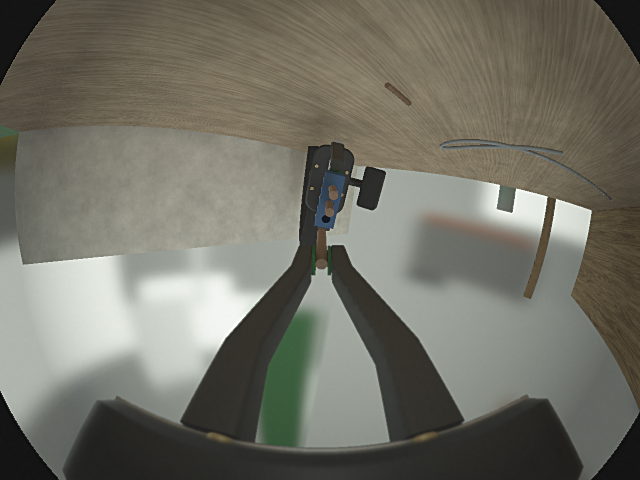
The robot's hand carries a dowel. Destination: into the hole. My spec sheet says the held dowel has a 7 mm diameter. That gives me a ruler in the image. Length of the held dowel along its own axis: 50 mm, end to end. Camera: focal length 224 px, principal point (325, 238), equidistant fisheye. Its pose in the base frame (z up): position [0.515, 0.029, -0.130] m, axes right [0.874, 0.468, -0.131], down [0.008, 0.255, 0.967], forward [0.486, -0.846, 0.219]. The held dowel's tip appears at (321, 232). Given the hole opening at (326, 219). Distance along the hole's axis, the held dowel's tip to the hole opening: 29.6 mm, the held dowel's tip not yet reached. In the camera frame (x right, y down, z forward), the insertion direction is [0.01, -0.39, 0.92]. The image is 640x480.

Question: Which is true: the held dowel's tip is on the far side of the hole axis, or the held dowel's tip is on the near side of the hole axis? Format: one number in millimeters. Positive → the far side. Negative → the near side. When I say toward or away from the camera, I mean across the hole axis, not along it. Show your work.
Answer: Tip at (321, 232), hole at (326, 219)
Gap along the axis ≈ 29.6 mm
Pushed straight in, it lands at (322, 220)
Its miss has a component of 1.8 px to the far side
Scale that way ≈ 1.06 px/mm
Offset = 1.8 / 1.06 = 1.7 mm
Final answer: 1.7
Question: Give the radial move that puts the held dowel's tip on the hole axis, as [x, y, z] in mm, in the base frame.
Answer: [2.6, 1.7, -2.0]
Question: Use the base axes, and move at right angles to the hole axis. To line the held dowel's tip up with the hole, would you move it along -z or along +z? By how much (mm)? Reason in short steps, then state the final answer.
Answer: Move right ≈ 3.3 mm, along [0.88, 0.47, -0.09]
Move to the far side ≈ -1.7 mm, along [0.16, -0.11, 0.98]
z: 3.3 × -0.09 + -1.7 × 0.98 = -2.0 mm
Final answer: -z, 2.0 mm
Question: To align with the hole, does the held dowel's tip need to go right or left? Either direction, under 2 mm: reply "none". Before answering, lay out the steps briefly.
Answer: Tip at (321, 232), hole at (326, 219)
Gap along the axis ≈ 29.6 mm
Pushed straight in, it lands at (322, 220)
Its miss has a component of 3.6 px left
Scale that way ≈ 1.12 px/mm
Offset = 3.6 / 1.12 = 3.2 mm
Final answer: Right
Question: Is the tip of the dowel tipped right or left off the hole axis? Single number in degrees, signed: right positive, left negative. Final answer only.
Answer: -1
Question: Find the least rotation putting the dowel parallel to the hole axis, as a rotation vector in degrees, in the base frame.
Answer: [0, 0, 1]
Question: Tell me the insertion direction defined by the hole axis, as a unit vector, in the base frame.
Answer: [0.45, -0.88, -0.17]
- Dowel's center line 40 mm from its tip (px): (321, 256)
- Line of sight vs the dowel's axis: 21°
